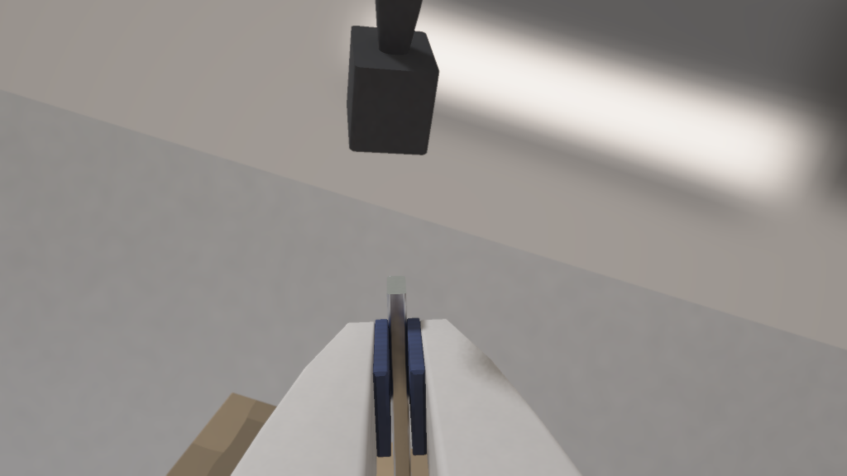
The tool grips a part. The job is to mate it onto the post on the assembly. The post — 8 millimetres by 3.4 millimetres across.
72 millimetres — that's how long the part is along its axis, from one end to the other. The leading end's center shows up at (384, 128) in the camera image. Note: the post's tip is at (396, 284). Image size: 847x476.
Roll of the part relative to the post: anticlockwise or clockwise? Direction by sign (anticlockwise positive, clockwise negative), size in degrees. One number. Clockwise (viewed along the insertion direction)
5

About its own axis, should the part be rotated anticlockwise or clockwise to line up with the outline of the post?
clockwise

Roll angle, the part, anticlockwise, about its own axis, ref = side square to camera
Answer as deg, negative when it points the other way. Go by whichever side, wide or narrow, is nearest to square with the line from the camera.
7

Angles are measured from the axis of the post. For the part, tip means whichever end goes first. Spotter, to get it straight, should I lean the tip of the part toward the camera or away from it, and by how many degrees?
Toward the camera, 19°

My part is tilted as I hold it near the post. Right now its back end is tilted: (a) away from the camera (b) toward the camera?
b

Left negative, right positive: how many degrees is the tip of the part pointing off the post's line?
-7°

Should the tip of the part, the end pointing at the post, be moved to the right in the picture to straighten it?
Yes

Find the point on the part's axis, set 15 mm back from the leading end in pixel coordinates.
(393, 39)

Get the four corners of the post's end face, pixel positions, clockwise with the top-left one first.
(386, 276), (405, 275), (406, 293), (386, 294)

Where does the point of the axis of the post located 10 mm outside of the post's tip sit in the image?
(394, 232)

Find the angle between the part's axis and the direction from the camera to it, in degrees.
62 deg

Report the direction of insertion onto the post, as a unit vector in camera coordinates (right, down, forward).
[0.02, 0.94, 0.33]

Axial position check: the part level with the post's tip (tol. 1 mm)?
no

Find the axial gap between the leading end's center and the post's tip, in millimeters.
27.9 mm

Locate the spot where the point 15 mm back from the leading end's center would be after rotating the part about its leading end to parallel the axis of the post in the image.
(381, 33)

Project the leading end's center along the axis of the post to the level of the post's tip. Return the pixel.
(390, 282)

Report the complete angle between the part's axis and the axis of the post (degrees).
20 deg
